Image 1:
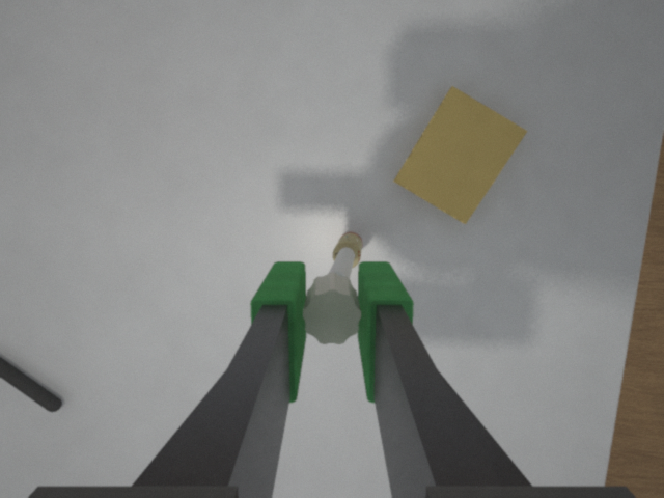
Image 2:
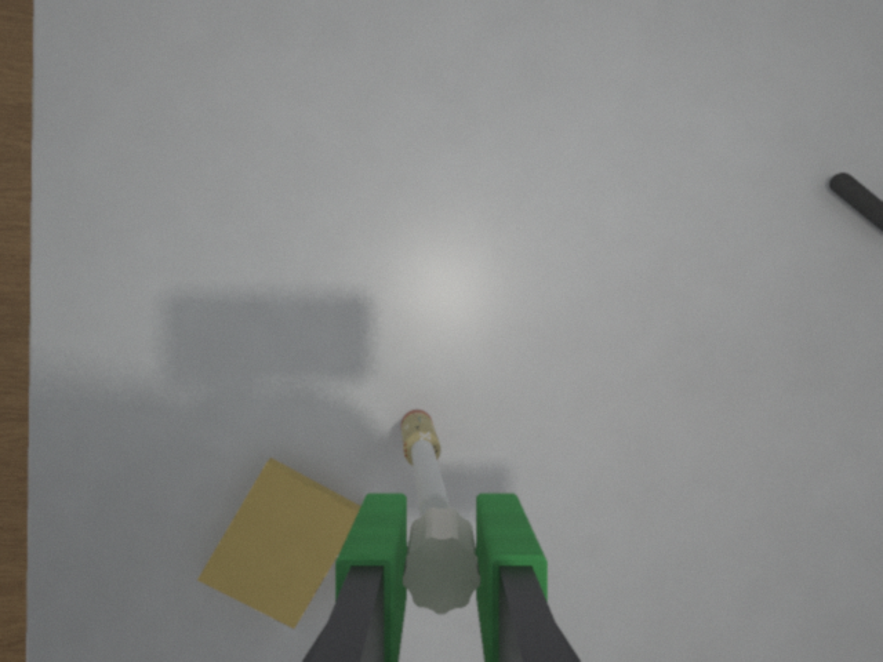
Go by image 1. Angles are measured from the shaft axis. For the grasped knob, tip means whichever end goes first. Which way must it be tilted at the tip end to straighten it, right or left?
right
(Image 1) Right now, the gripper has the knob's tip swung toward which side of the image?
Left
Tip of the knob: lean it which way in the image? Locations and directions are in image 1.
Right
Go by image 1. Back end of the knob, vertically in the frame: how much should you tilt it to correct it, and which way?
3°, up
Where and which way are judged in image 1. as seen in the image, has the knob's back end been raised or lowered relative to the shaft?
it's been lowered.
